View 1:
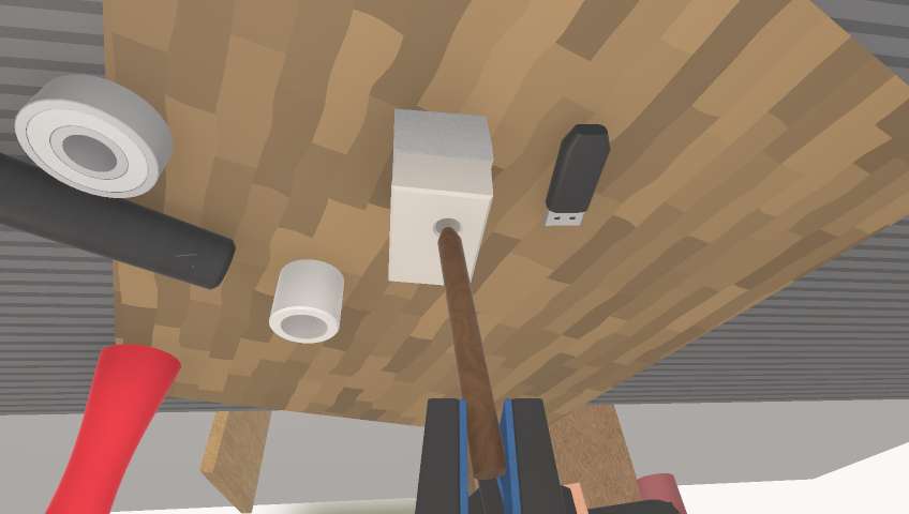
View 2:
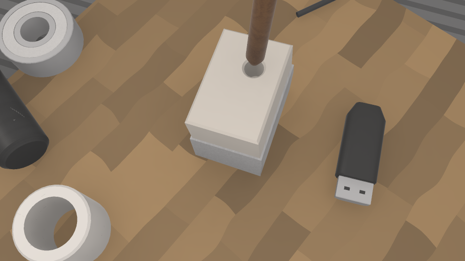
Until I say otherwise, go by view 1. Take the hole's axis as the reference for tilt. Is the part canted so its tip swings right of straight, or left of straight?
Left
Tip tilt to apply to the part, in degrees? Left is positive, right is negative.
-8°
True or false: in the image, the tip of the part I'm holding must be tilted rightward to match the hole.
True
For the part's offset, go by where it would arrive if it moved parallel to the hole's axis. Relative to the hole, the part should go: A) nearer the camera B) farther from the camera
B
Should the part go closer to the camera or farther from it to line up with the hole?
Farther
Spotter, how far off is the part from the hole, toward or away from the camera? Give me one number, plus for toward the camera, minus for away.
+1 mm
